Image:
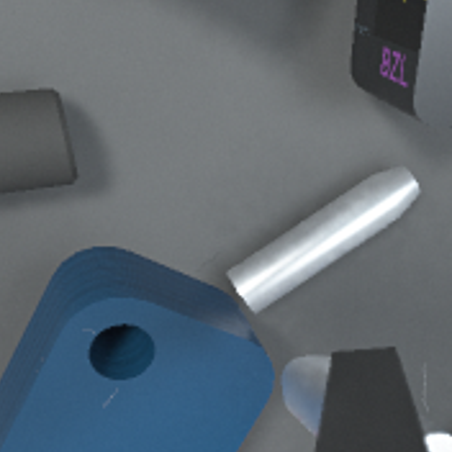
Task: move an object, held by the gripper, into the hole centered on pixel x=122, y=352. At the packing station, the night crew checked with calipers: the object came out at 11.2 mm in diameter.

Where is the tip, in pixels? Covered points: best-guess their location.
(302, 377)
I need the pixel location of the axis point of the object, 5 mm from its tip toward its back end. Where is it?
(312, 386)
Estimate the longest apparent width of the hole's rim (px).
67
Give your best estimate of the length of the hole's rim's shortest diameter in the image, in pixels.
55
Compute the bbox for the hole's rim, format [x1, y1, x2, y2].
[88, 324, 155, 380]
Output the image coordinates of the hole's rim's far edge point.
(135, 377)
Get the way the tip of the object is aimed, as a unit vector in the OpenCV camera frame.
[-0.40, -0.24, 0.89]
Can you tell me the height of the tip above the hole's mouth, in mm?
26.2
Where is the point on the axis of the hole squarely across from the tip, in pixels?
(144, 432)
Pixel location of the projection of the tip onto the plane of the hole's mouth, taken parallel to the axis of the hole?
(259, 309)
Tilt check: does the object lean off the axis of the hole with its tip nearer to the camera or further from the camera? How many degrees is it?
15° further
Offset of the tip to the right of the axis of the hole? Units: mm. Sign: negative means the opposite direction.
26.8
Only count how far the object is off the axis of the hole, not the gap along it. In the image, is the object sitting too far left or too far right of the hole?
Right
